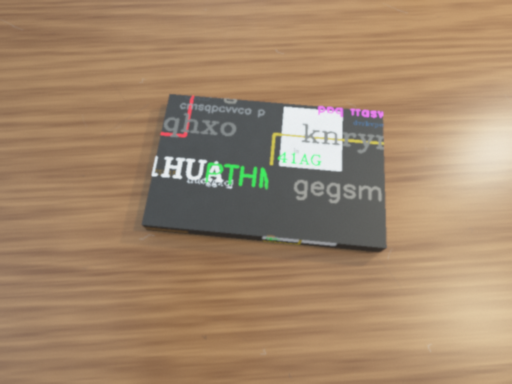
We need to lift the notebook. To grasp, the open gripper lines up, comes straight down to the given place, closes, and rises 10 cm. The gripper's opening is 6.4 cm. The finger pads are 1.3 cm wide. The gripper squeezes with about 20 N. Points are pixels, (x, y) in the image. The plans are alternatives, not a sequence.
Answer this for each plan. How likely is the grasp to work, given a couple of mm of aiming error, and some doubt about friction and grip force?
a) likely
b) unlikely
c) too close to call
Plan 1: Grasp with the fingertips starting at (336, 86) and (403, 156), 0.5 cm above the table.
b
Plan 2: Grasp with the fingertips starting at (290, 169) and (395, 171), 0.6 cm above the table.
b
